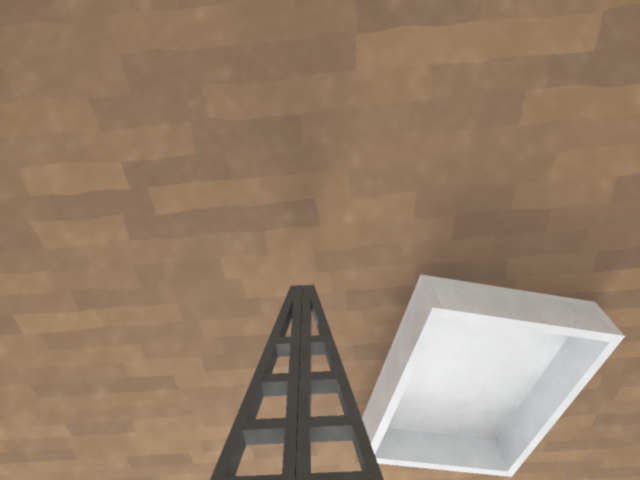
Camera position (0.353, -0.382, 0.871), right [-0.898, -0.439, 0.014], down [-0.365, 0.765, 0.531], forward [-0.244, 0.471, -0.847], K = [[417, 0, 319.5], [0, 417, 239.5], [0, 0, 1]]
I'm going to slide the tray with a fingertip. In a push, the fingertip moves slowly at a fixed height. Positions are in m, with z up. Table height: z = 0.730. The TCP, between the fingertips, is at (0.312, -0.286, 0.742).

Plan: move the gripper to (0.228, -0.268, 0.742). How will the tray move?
It slides along with almost no turn.
